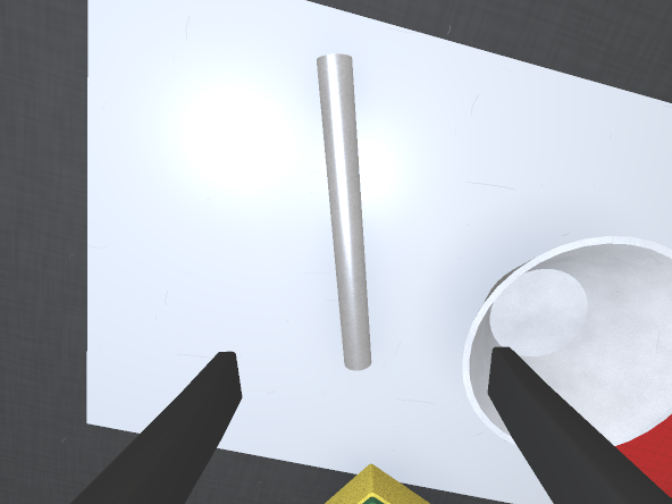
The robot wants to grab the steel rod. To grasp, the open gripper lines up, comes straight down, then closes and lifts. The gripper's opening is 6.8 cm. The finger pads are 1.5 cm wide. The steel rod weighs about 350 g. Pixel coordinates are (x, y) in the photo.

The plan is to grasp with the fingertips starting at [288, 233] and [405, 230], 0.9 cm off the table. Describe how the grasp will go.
It's held firmly, and lifts cleanly.
